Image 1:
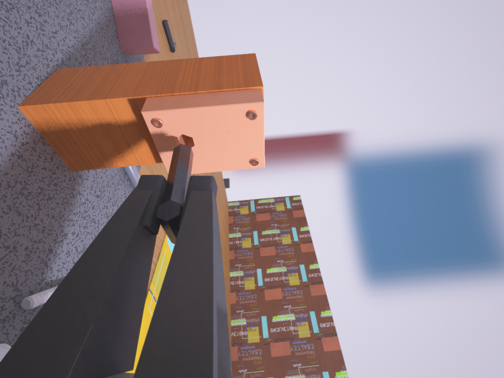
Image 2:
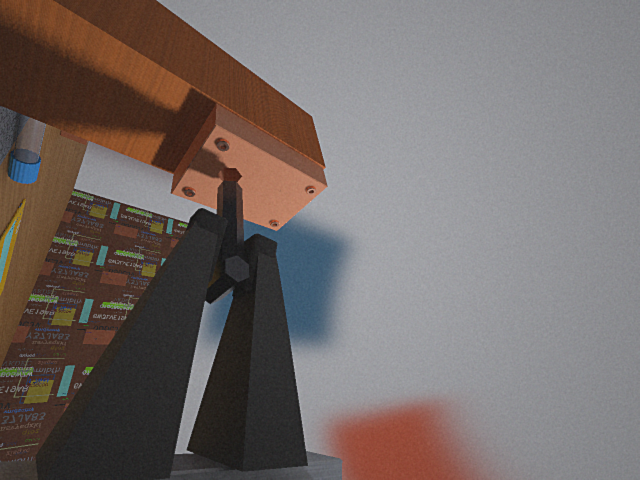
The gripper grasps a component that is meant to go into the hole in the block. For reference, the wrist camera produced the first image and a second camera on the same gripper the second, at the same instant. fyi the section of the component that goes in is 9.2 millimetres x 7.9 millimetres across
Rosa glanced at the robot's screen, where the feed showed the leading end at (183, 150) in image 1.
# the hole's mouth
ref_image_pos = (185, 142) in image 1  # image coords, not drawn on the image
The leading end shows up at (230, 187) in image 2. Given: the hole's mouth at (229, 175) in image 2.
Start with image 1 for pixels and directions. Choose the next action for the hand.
It's lined up and straight, so push it straight in.
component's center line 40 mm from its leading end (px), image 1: (171, 222)
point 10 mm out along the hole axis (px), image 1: (182, 156)
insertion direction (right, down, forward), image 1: [-0.08, -0.74, 0.66]
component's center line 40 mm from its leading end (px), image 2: (230, 281)
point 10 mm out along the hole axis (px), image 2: (229, 194)
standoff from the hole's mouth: 6 mm
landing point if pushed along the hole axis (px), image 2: (230, 176)
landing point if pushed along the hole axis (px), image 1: (185, 142)
